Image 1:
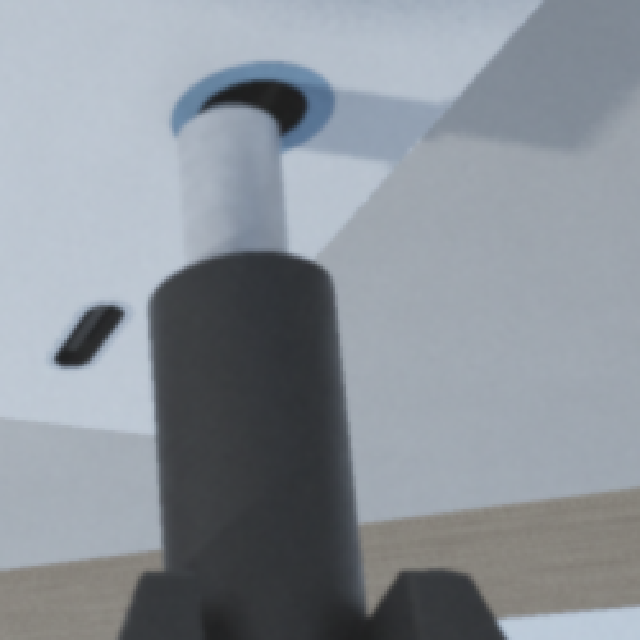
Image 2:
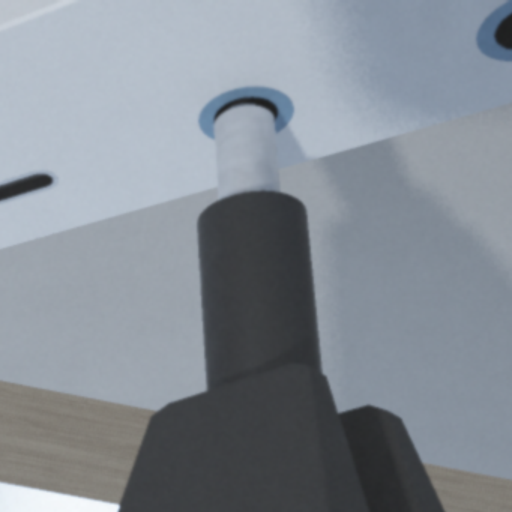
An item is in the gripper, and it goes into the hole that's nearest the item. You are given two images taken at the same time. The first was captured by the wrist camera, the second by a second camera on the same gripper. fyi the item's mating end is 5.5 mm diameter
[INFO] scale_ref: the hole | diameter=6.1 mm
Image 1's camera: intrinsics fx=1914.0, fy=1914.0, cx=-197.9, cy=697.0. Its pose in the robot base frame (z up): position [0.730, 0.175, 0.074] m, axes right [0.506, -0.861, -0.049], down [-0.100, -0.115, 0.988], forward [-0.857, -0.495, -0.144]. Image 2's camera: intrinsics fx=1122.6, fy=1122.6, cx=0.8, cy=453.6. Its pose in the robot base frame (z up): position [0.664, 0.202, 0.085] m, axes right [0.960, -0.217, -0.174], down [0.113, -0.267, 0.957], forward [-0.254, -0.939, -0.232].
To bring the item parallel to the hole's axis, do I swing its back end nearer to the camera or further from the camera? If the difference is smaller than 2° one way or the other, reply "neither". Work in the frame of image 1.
neither

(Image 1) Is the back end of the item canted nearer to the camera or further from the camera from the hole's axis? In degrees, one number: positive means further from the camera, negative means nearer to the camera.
0

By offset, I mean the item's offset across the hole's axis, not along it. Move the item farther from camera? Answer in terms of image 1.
Yes

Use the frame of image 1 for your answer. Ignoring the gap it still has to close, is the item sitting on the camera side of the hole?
Yes

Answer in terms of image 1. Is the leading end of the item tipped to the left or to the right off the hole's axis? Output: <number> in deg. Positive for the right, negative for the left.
0
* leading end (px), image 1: x=226, y=125
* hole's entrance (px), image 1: x=251, y=112
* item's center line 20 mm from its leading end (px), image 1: x=252, y=454
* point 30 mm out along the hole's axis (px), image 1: x=295, y=617
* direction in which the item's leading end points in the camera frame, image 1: [0.01, -0.94, 0.33]
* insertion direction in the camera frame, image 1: [0.01, -0.94, 0.33]
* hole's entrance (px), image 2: x=245, y=116
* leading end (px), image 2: x=243, y=116
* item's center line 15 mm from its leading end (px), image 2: x=254, y=259
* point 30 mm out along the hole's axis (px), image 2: x=269, y=410
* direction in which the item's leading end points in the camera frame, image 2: [0.01, -0.94, 0.33]
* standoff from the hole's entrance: 1 mm
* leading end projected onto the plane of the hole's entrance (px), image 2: x=242, y=105
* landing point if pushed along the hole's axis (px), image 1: x=224, y=105
